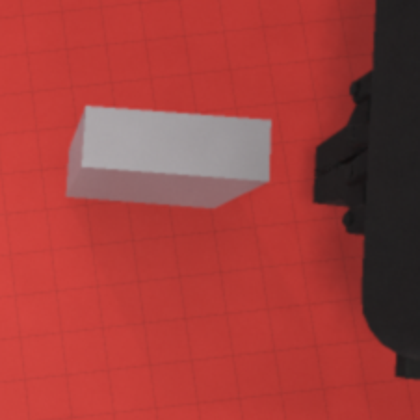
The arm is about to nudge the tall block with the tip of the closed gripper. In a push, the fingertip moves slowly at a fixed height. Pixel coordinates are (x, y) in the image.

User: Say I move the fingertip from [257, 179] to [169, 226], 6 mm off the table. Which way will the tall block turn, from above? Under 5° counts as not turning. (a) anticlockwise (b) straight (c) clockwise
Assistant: c
